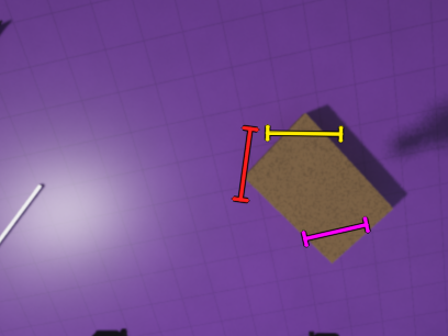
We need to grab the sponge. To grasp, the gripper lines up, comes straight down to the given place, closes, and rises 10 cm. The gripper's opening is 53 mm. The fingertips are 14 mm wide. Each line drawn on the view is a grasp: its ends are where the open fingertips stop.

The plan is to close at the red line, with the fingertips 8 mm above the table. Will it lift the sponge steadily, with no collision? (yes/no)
no
